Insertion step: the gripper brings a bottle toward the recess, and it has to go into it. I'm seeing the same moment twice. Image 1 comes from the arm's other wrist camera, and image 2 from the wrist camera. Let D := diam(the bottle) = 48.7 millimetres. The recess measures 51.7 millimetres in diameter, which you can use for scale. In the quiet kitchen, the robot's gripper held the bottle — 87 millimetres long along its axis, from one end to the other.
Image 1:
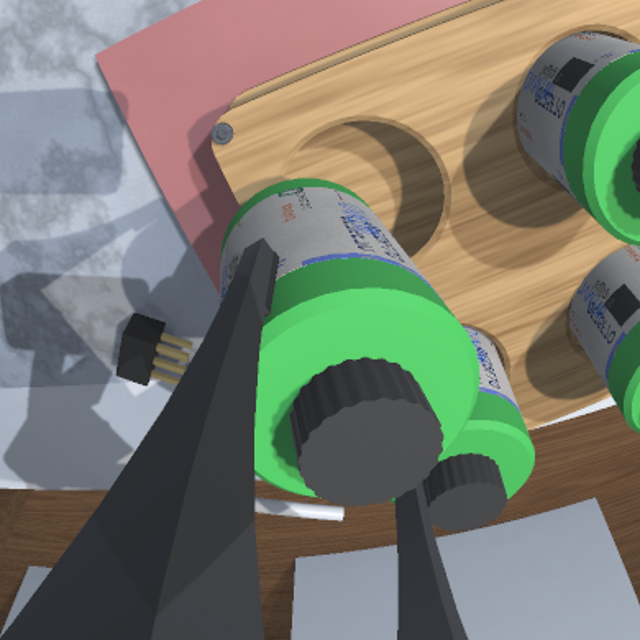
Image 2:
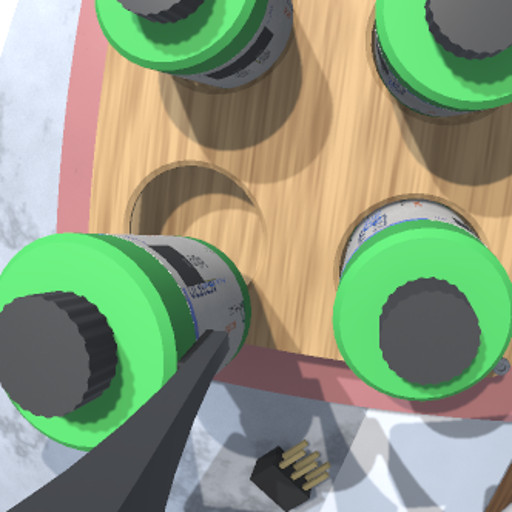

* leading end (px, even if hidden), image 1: [303, 255]
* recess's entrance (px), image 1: [363, 202]
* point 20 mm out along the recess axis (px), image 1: [366, 230]
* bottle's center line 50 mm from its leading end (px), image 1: [332, 342]
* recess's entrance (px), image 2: [191, 238]
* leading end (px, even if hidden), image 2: [183, 307]
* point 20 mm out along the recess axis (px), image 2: [171, 250]
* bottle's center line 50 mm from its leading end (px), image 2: [118, 330]
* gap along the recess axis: 13.9 mm
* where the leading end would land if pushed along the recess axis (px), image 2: [196, 295]
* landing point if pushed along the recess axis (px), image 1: [305, 235]
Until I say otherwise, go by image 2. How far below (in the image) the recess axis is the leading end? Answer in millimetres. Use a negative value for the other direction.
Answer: 21.3
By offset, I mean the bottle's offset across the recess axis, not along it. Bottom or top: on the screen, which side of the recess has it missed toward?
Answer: bottom
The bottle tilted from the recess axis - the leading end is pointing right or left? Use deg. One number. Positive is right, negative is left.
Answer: -1
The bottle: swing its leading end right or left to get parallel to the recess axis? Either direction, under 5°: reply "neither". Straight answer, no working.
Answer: neither
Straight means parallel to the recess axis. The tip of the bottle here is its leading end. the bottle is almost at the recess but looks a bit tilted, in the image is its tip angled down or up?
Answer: its tip is angled down.
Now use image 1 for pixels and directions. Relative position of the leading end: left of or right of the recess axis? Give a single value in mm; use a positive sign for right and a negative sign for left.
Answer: -18.2
